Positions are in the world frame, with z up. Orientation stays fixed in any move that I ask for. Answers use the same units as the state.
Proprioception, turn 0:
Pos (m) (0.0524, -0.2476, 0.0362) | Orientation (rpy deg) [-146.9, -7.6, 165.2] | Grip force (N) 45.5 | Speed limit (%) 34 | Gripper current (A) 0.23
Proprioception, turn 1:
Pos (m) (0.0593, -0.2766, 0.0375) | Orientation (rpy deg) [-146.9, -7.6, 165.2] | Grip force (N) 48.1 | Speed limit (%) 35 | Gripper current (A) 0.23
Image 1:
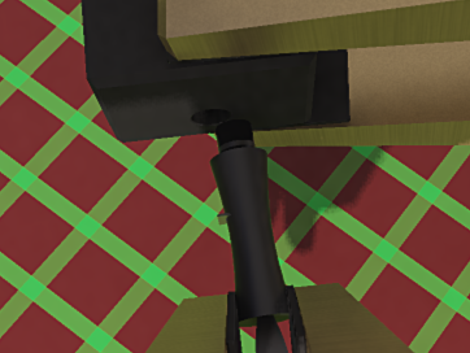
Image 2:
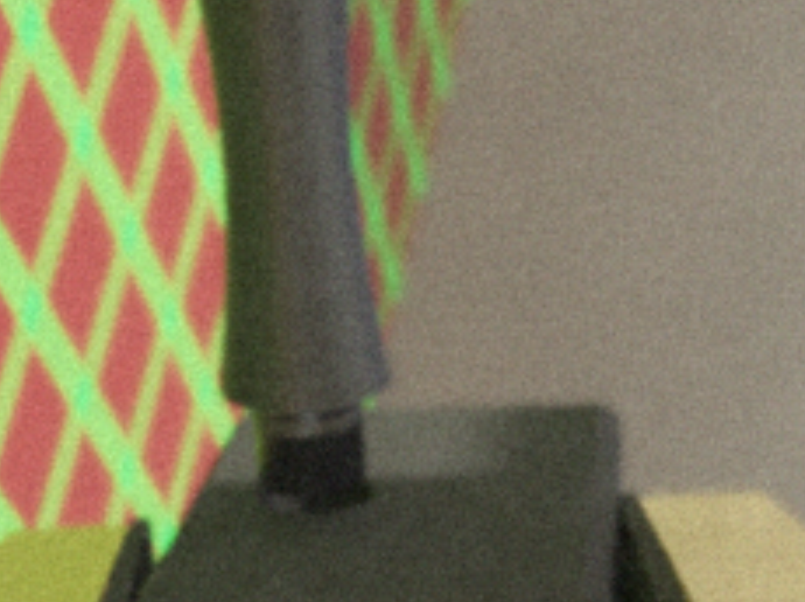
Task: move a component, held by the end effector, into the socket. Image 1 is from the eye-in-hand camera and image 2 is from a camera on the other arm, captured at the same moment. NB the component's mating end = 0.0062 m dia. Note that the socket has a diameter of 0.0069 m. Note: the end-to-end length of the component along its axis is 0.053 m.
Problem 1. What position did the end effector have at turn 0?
(0.0524, -0.2476, 0.0362)
